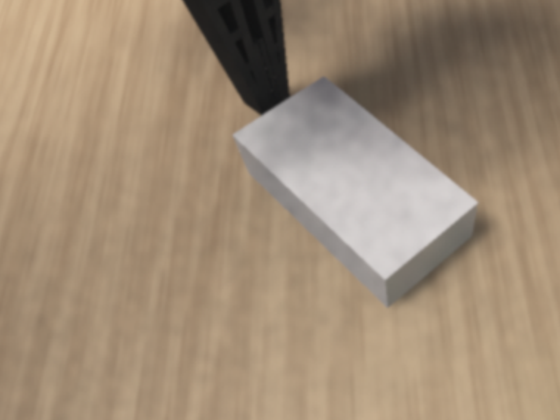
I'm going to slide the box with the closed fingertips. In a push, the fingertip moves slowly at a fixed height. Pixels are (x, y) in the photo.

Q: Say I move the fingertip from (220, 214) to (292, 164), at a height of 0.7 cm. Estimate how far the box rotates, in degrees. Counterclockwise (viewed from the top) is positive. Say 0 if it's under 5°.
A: -23
